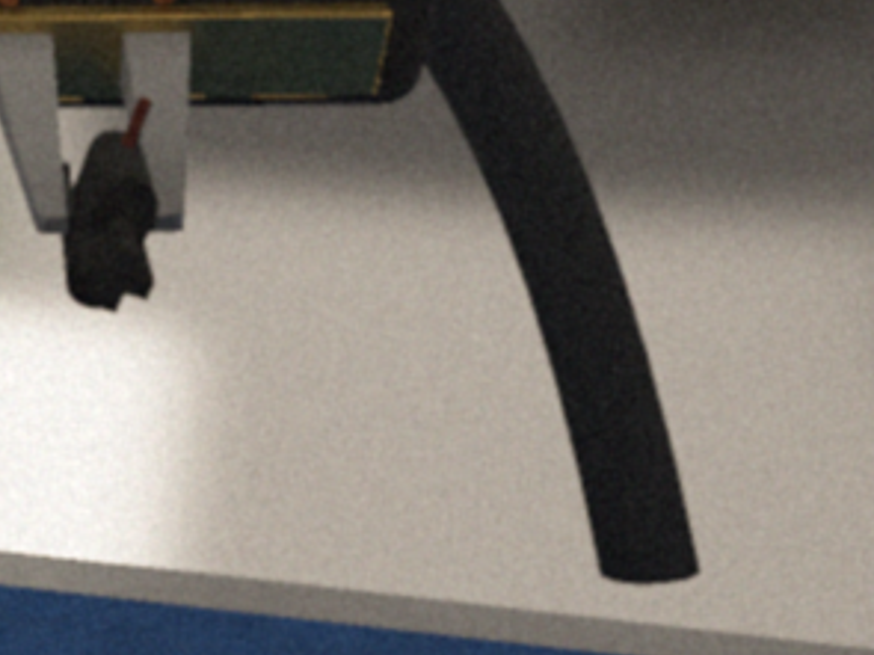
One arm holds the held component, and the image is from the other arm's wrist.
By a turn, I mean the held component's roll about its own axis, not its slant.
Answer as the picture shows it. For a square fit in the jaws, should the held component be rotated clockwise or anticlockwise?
Anticlockwise
